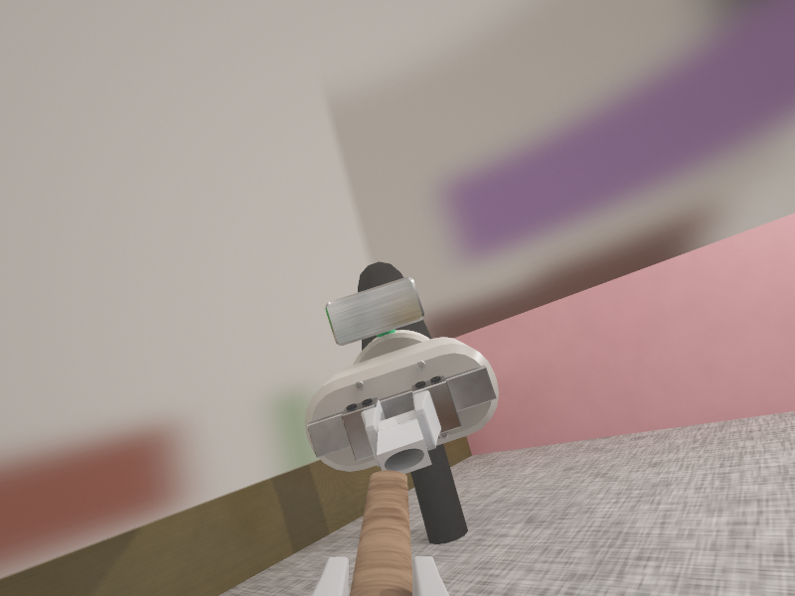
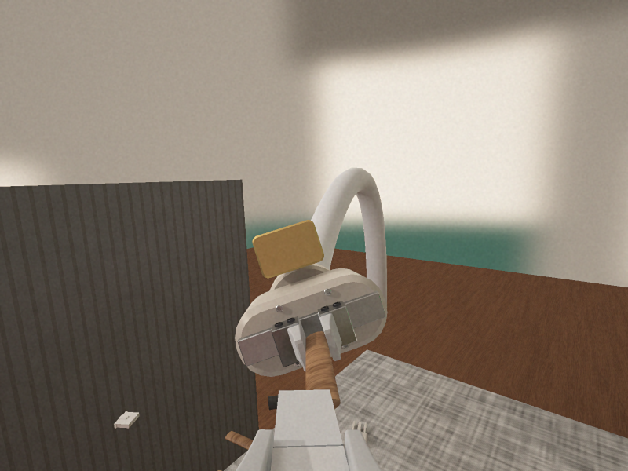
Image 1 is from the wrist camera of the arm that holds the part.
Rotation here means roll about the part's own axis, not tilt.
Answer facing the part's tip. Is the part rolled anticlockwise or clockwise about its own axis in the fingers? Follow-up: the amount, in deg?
0 deg

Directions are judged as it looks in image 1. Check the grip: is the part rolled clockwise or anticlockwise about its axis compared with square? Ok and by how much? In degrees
0 deg
